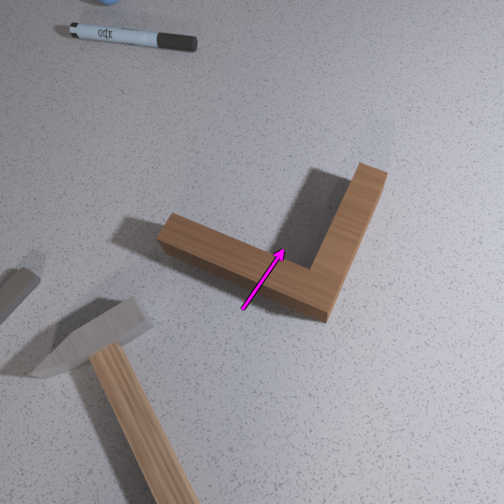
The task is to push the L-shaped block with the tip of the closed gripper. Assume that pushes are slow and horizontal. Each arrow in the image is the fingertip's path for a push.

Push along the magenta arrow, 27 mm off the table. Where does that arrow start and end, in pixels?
From [243, 308] to [282, 251]

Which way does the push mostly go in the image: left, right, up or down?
up

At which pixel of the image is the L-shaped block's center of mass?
[291, 250]

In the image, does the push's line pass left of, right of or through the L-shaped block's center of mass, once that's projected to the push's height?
Through it

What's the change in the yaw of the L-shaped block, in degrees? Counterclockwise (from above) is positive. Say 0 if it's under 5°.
0
